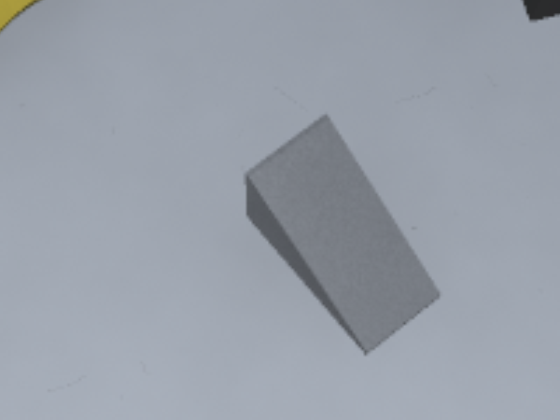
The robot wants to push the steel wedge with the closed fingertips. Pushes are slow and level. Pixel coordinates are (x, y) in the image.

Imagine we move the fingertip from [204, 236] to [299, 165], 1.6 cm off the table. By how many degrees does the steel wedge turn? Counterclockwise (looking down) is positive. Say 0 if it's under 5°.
-42
